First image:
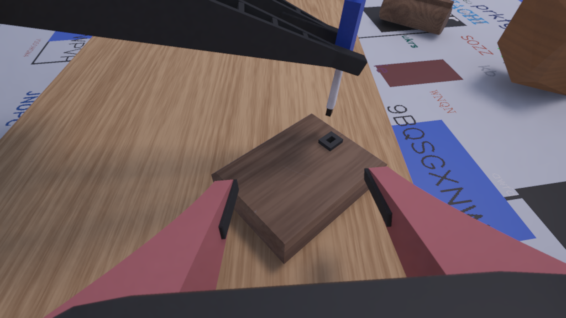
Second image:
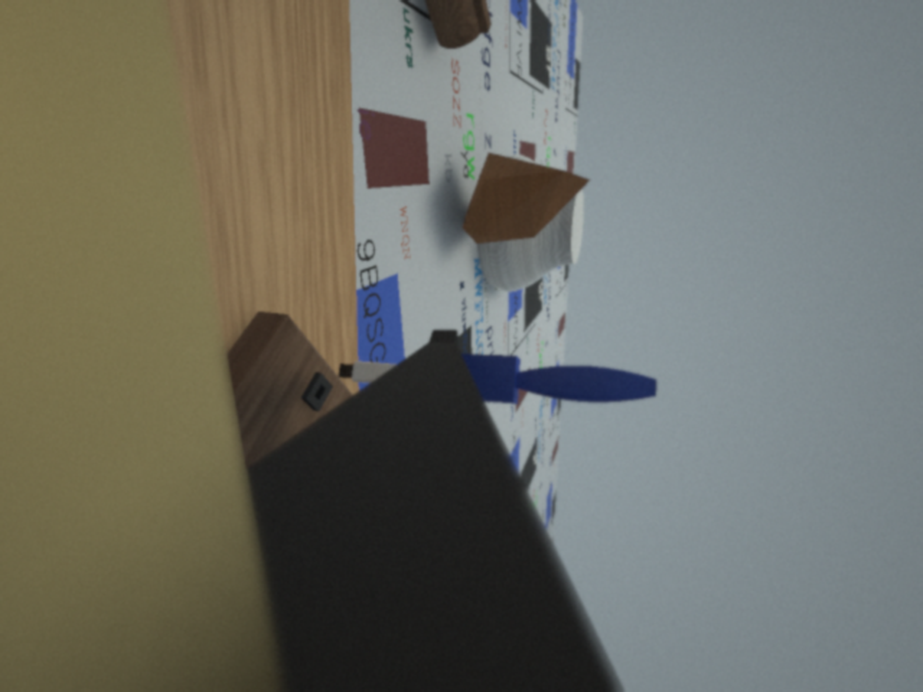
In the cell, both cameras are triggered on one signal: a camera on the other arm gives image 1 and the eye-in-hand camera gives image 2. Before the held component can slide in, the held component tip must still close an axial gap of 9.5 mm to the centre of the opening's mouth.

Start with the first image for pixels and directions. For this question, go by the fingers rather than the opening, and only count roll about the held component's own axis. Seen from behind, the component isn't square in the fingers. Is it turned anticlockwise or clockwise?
clockwise
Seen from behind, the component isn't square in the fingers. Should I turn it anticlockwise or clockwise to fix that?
anticlockwise
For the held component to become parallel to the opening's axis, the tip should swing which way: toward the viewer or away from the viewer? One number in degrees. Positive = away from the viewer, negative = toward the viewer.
+5
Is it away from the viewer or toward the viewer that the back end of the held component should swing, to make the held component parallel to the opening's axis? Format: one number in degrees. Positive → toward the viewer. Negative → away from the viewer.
+5
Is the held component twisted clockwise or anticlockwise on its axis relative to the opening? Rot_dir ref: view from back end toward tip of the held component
Anticlockwise
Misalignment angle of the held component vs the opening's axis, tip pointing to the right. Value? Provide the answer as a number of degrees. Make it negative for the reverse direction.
-4
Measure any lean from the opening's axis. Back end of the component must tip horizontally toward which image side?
Left
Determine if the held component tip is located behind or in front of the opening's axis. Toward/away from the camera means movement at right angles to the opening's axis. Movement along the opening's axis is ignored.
Behind
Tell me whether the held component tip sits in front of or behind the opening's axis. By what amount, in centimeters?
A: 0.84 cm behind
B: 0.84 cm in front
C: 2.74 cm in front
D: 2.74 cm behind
A
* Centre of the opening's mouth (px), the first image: (330, 139)
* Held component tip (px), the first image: (328, 114)
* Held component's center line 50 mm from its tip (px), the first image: (353, 11)
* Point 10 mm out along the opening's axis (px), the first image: (333, 125)
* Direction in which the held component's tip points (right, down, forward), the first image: [-0.08, 0.71, 0.70]
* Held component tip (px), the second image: (341, 370)
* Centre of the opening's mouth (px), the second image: (320, 392)
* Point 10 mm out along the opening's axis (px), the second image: (345, 397)
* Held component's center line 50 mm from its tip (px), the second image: (498, 379)
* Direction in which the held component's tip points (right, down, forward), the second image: [-0.95, -0.03, 0.31]
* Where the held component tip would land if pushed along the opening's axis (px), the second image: (316, 366)
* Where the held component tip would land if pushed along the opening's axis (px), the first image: (326, 127)
